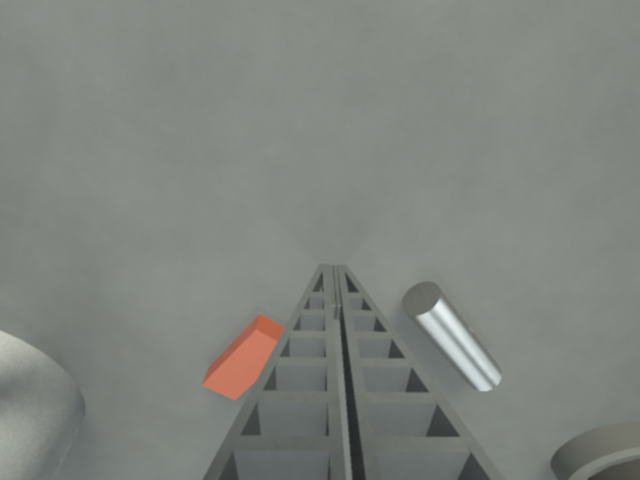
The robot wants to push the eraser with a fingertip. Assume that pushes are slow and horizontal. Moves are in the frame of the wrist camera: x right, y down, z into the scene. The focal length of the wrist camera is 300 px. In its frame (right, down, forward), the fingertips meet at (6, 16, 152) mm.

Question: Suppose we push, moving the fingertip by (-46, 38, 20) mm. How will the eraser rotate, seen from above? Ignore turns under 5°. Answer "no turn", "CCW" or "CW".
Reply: CCW

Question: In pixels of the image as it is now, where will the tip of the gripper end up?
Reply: (251, 332)

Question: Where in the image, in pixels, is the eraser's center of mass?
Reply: (246, 358)

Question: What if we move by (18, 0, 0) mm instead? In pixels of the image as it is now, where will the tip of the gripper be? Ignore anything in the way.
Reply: (367, 270)
